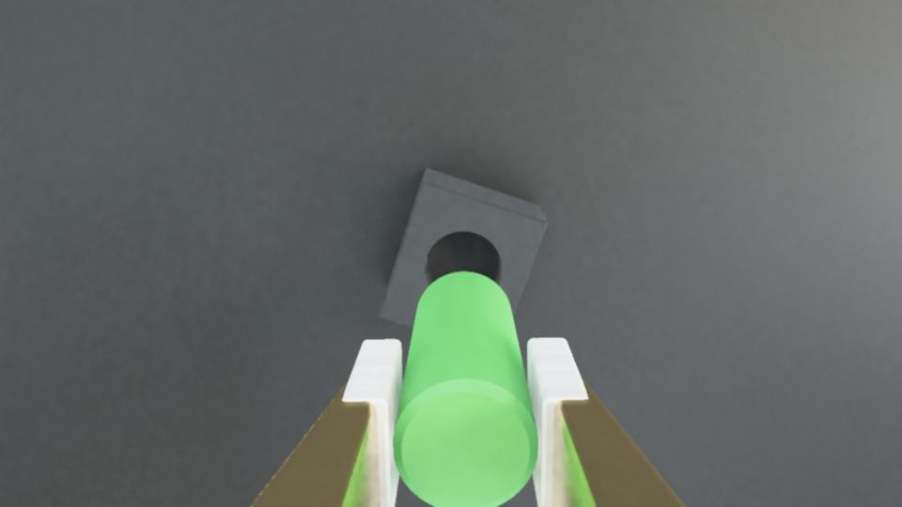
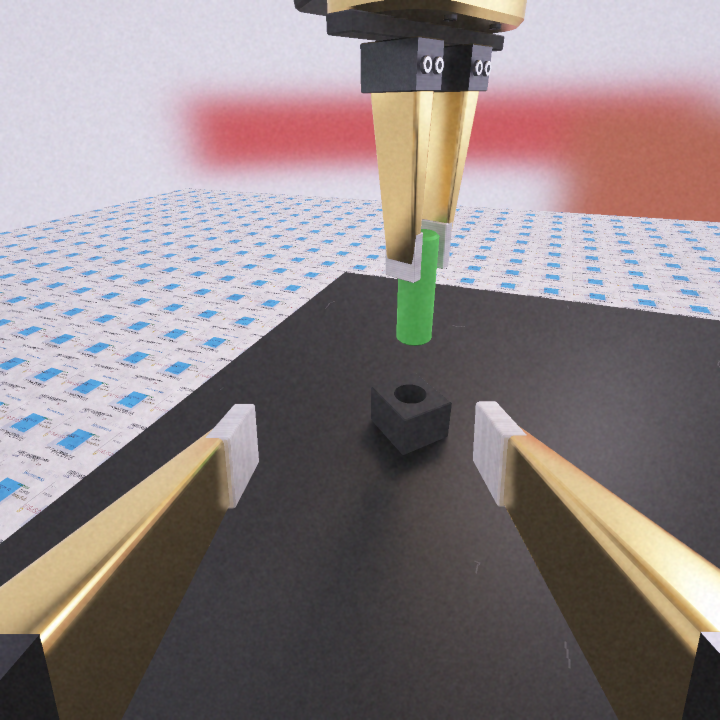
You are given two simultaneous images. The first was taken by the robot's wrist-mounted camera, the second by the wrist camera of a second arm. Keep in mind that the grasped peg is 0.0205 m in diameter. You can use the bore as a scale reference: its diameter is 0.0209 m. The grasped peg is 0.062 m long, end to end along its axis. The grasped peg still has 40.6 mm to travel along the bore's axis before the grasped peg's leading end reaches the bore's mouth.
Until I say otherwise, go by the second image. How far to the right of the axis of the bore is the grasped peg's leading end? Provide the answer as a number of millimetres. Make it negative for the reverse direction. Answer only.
0.2

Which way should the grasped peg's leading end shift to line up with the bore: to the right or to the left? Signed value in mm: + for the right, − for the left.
-0.2

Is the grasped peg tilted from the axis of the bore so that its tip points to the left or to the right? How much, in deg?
0°

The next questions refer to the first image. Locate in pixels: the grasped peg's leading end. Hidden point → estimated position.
(463, 315)

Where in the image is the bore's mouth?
(463, 269)

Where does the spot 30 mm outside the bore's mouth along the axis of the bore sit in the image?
(463, 301)

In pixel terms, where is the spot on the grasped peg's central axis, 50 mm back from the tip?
(465, 414)

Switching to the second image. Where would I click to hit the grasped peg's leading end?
(413, 338)

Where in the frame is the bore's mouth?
(410, 393)

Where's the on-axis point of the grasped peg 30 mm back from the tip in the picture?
(416, 291)

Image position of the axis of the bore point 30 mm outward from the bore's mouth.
(412, 353)

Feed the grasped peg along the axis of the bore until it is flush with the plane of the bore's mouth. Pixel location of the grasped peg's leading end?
(410, 393)

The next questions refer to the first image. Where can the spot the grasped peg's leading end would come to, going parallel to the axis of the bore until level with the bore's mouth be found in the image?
(463, 270)
